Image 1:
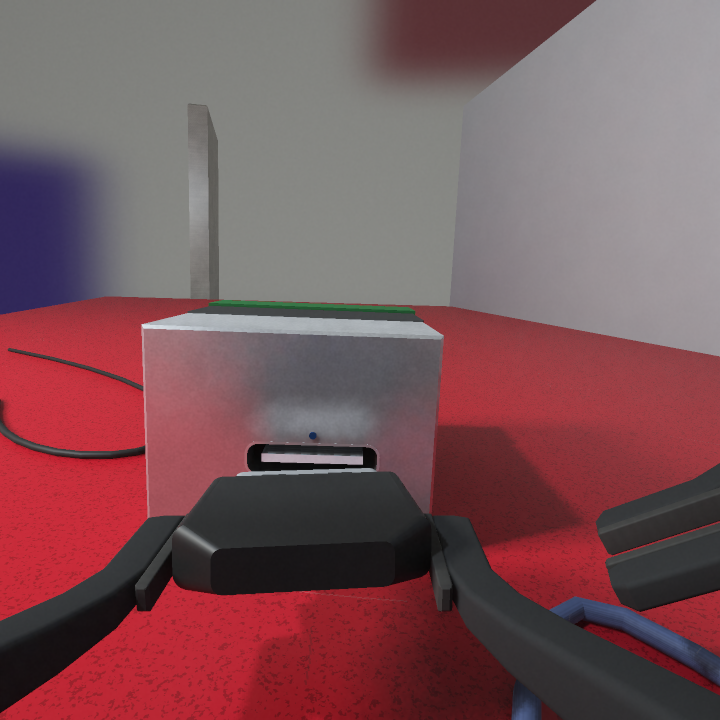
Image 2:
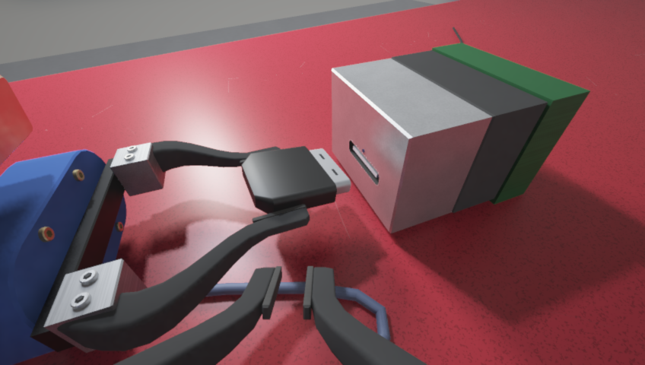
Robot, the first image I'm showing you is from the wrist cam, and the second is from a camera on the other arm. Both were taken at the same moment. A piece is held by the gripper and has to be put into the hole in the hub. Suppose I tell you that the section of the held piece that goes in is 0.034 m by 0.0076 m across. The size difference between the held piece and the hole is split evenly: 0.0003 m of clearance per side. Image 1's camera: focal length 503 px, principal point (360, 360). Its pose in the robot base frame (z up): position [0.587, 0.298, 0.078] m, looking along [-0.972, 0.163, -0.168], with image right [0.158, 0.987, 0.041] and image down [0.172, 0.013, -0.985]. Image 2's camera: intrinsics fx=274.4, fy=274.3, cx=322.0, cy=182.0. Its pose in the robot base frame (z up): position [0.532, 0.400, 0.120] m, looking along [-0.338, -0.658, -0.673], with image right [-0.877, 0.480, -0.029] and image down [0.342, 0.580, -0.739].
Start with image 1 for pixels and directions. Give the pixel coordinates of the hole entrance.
(312, 460)
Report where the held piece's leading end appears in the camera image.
(307, 485)
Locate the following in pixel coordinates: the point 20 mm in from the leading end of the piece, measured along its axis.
(306, 513)
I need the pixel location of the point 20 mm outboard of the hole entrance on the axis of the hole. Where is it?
(306, 492)
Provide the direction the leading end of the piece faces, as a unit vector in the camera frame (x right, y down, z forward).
[-0.09, -0.02, 1.00]
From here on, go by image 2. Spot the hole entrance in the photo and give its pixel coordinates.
(362, 161)
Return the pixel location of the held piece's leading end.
(334, 168)
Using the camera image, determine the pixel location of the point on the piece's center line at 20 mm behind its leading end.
(298, 175)
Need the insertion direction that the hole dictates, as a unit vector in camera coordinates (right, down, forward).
[0.93, -0.26, 0.25]
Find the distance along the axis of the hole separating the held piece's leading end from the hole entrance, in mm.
16 mm
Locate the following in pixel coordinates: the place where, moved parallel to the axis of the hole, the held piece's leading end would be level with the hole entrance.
(362, 161)
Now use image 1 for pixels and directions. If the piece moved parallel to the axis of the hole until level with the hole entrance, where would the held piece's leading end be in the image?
(312, 460)
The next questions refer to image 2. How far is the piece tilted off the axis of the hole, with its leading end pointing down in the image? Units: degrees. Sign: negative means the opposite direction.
4
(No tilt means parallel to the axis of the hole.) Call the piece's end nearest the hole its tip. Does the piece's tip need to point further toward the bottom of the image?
No
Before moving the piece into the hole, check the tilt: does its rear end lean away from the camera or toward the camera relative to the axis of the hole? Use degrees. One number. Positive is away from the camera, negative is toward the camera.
-9
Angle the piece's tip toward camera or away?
toward
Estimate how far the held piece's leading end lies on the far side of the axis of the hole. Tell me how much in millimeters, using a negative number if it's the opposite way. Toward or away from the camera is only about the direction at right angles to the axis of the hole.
0
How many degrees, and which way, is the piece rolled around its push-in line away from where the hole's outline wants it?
2° counterclockwise.
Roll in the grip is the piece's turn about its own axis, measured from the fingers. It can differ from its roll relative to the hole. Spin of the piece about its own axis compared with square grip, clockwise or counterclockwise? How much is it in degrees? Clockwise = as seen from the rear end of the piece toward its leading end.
counterclockwise, 1°
